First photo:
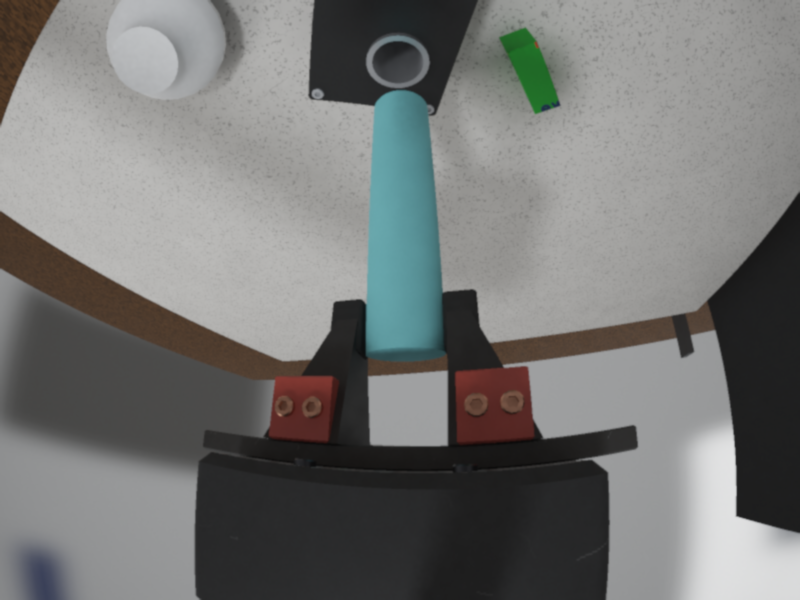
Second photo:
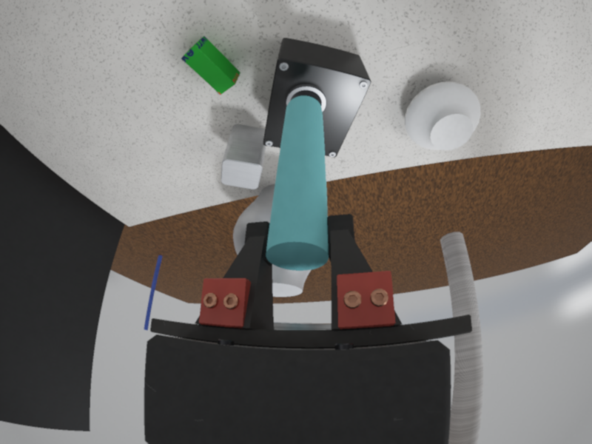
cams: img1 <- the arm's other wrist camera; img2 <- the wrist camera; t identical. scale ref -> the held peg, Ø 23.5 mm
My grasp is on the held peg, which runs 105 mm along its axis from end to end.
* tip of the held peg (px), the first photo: [400, 111]
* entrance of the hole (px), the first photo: [397, 62]
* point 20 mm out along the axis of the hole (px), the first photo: [397, 81]
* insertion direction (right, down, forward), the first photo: [0.01, -0.91, 0.41]
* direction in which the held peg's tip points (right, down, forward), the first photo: [-0.01, -0.94, 0.33]
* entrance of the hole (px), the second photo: [306, 103]
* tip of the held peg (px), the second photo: [304, 111]
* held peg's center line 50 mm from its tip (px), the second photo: [301, 160]
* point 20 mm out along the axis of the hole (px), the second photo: [306, 118]
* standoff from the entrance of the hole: 28 mm
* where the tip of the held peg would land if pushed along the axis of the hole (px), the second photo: [304, 90]
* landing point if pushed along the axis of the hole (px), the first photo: [401, 81]
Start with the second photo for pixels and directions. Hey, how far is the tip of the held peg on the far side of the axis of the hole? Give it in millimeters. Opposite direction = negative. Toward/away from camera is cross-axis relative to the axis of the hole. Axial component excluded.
-11
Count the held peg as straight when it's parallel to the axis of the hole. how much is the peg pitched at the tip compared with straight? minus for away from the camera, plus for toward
-5.0°
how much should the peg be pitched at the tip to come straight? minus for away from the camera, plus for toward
+5.0°
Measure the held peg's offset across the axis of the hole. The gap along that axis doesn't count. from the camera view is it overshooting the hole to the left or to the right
to the left
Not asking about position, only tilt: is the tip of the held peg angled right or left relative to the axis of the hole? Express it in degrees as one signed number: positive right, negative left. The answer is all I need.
1.0
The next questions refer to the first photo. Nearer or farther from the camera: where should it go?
nearer
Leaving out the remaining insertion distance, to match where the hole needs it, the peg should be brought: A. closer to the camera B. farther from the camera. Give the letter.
A
